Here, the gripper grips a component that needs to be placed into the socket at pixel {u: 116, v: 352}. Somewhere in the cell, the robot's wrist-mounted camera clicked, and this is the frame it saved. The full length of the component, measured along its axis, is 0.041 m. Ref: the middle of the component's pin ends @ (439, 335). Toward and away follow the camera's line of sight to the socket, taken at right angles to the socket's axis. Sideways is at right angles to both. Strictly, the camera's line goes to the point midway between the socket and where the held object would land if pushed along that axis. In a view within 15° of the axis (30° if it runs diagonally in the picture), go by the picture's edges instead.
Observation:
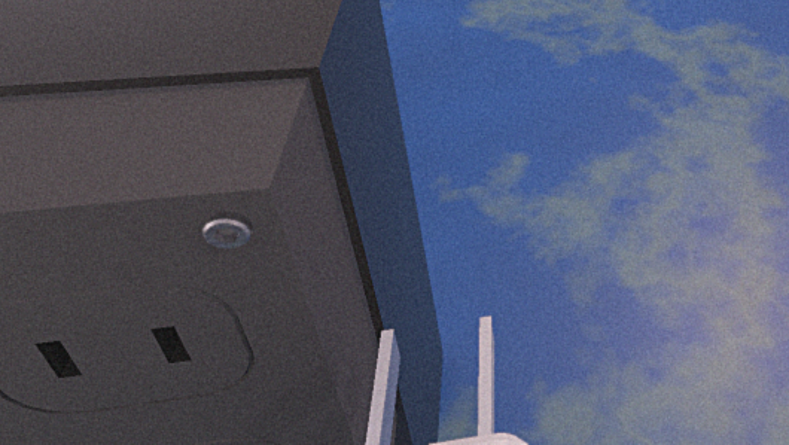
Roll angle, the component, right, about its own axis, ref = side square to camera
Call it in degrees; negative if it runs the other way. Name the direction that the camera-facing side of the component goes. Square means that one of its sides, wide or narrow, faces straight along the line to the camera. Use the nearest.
-8

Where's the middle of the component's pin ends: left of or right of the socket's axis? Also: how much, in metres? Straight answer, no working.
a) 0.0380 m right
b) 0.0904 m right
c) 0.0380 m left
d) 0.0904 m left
a

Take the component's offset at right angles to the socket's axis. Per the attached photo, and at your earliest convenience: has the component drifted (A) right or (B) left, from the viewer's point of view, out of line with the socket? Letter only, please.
A
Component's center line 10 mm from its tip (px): (435, 404)
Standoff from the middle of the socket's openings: 0.0031 m
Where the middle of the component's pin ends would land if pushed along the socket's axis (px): (441, 315)
